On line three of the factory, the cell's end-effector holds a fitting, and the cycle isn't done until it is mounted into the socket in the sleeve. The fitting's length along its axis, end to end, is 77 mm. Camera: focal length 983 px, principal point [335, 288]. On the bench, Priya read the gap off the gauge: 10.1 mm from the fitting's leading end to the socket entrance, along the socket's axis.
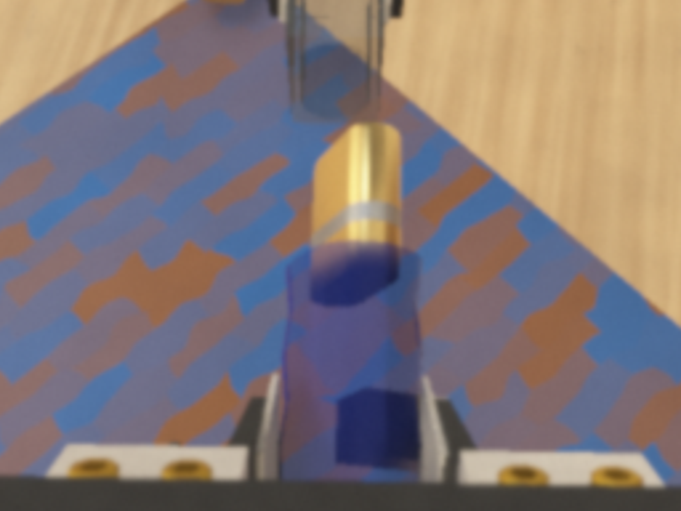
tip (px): [356, 150]
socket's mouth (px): [335, 83]
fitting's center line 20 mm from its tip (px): [353, 277]
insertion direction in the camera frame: [0.02, -0.95, 0.33]
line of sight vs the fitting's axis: 63°
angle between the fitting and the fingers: 58°
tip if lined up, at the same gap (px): [333, 144]
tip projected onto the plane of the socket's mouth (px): [357, 90]

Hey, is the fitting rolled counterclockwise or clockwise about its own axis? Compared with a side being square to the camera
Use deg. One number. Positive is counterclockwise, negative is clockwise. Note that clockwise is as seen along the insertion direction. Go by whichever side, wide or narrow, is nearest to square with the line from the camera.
-25

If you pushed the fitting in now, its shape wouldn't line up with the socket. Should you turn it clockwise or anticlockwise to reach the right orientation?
Turn it anticlockwise.

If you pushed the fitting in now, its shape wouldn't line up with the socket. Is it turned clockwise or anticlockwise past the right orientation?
It's turned clockwise past it.

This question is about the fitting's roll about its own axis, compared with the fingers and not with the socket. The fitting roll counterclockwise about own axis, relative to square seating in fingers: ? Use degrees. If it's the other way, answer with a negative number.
-25

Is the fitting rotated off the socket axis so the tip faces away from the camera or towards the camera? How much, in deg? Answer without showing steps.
0°
